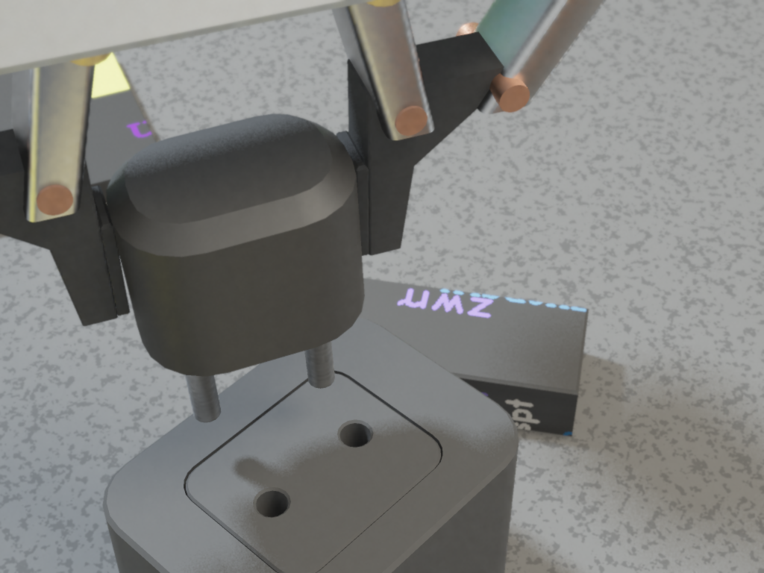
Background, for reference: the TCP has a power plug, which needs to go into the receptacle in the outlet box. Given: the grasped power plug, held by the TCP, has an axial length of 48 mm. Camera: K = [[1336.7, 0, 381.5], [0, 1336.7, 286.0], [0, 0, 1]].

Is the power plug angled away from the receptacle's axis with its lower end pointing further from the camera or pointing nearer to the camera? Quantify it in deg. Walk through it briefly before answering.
If it were straight, the power plug would be seen about 41° from end-on
It's seen about 40° from end-on
Its tail end leans 41 - 40 = 1° nearer to the camera, so its lower end points further from the camera
Answer: further, 1°
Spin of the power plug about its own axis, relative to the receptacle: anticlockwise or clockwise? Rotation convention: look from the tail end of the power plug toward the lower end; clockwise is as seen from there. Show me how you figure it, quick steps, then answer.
Across its lower end, its midline runs from (194, 417) to (333, 376)
Matched to the receptacle, that would run from (211, 440) to (316, 355)
So it's rolled about 27° clockwise
Answer: clockwise
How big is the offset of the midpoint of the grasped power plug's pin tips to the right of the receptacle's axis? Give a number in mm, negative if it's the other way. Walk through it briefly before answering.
Lower end at (265, 396), receptacle at (314, 467)
Gap along the axis ≈ 9.8 mm
Pushed straight in, it lands at (268, 435)
Its miss has a component of 42.9 px to the left
Scale that way ≈ 6.14 px/mm
Offset = 42.9 / 6.14 = 7.0 mm
Answer: -7.0
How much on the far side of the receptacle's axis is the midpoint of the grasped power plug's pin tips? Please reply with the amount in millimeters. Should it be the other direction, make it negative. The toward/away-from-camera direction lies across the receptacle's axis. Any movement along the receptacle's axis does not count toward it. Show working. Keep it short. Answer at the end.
Lower end at (265, 396), receptacle at (314, 467)
Gap along the axis ≈ 9.8 mm
Pushed straight in, it lands at (268, 435)
Its miss has a component of 35.5 px further from the camera
Scale that way ≈ 4.82 px/mm
Offset = 35.5 / 4.82 = 7.4 mm
Answer: 7.4
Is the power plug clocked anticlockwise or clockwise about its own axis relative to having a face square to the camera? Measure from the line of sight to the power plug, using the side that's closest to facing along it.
anticlockwise
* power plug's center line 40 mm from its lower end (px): (235, 211)
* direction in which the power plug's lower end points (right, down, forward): [0.04, 0.70, 0.71]
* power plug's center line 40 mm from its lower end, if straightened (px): (246, 208)
